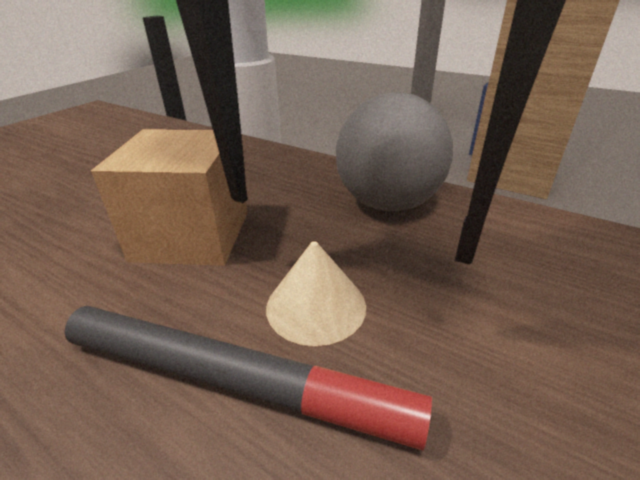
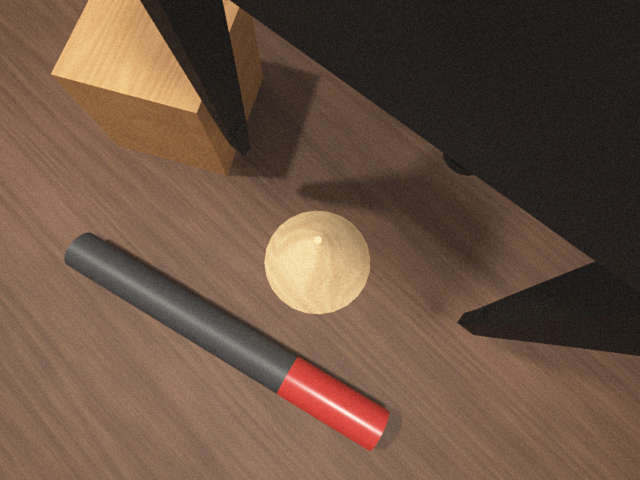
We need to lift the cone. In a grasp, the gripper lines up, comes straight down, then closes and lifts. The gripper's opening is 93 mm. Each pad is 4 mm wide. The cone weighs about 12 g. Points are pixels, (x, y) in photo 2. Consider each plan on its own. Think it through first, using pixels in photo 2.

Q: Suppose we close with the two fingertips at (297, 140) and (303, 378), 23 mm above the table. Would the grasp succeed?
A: Way in: clear.
The fingers overlap it by 7 mm from their tips.
They meet a corner or a slope.
That's too steep for friction to hold.
Answer: No.

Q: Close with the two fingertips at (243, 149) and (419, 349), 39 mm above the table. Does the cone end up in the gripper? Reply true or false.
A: Way in: clear.
Between the pads: nothing. They close 4 mm short of it.
Answer: false
